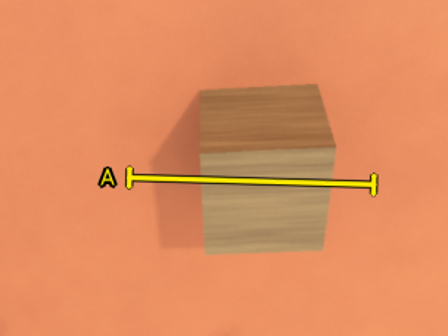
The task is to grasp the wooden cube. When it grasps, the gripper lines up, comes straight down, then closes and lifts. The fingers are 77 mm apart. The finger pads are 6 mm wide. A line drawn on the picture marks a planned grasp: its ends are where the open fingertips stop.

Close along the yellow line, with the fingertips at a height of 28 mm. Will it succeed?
Yes
